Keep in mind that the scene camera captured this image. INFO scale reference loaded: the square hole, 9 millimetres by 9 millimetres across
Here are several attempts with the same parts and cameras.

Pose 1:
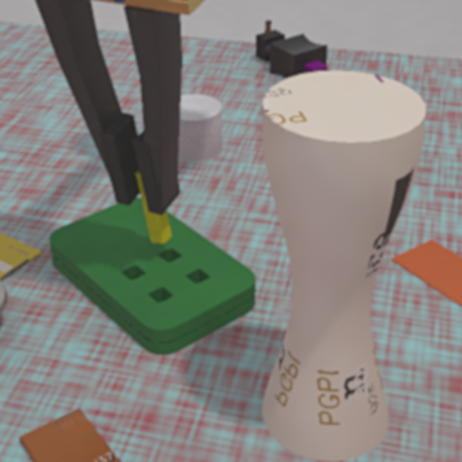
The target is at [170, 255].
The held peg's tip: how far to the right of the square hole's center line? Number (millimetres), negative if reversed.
-3.8
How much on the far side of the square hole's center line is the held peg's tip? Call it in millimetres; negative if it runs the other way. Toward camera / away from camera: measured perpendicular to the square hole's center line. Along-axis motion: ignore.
+1.2
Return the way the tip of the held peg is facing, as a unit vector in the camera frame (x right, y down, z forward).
[0.18, 0.92, 0.36]

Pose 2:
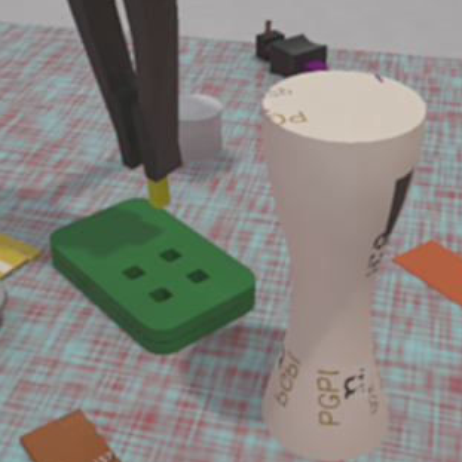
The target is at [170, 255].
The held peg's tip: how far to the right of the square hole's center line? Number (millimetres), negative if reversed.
-3.7
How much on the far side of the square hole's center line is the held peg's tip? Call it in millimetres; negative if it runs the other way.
+15.6
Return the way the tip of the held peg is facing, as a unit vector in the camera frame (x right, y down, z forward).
[0.08, 0.86, 0.51]

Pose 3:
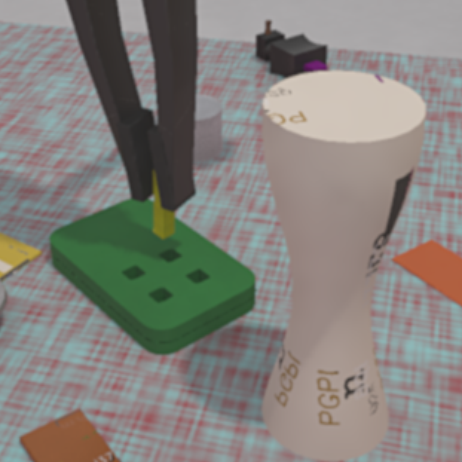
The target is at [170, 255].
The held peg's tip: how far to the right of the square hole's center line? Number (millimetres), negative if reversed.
-2.5
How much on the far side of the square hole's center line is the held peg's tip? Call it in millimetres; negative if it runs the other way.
+7.3
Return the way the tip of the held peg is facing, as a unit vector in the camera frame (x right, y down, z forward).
[-0.02, 0.84, 0.54]

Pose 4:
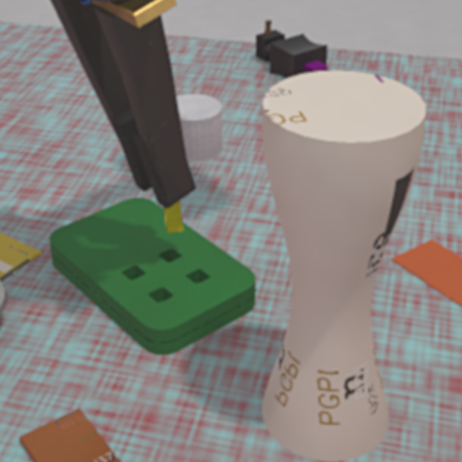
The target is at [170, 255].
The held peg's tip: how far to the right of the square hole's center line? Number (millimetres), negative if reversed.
+2.7
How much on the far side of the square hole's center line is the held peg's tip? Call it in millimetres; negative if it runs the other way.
+0.7
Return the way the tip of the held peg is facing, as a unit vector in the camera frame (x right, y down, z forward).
[0.09, 0.89, 0.45]

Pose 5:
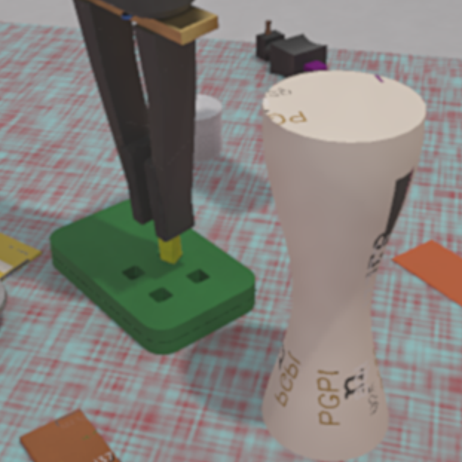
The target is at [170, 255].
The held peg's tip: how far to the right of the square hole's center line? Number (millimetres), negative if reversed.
+0.6
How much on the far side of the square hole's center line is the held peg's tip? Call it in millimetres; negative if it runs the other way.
-4.5
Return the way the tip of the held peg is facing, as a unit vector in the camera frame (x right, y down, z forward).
[0.09, 0.81, 0.58]

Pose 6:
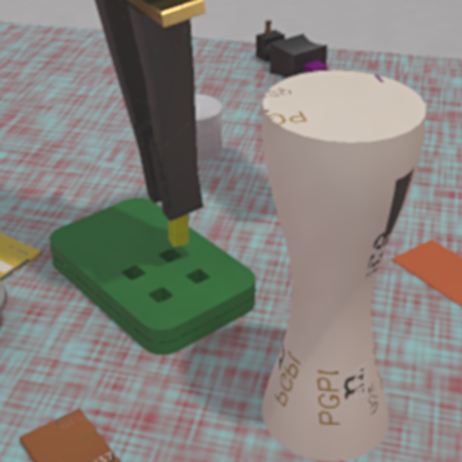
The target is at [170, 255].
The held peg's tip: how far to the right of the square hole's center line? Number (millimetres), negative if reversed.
+4.3
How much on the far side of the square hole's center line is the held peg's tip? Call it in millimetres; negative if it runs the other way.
+0.3
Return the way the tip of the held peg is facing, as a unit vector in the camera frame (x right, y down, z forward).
[-0.01, 0.88, 0.48]

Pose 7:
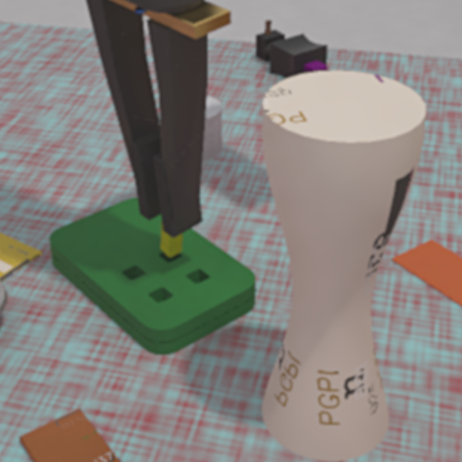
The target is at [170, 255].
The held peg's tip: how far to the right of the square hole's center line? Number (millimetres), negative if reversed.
+0.6
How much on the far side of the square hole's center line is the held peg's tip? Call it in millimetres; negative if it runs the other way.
+1.6
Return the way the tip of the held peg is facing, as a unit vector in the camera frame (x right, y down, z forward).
[-0.04, 0.78, 0.62]

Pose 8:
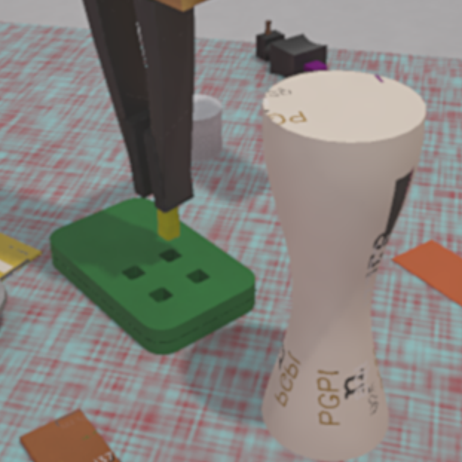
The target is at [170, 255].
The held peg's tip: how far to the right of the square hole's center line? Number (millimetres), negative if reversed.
0.0
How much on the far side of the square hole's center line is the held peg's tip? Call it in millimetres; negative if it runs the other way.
0.0
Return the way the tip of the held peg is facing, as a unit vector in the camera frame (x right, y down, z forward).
[0.03, 0.88, 0.46]
